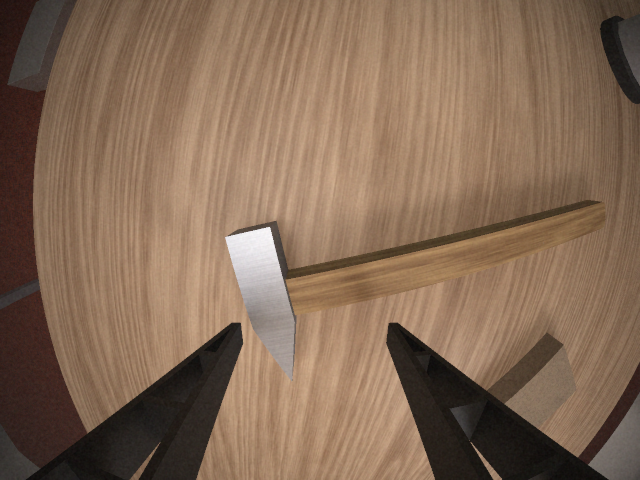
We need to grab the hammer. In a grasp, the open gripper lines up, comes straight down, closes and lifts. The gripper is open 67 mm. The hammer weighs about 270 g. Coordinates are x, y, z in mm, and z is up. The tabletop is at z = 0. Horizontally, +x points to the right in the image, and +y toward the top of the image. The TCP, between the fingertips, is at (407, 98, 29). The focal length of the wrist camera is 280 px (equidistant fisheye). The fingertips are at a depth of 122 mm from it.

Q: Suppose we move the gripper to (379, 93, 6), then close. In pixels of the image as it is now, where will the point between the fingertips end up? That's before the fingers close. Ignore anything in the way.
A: (262, 322)

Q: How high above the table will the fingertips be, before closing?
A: 6 mm

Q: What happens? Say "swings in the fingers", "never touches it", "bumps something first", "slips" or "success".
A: success
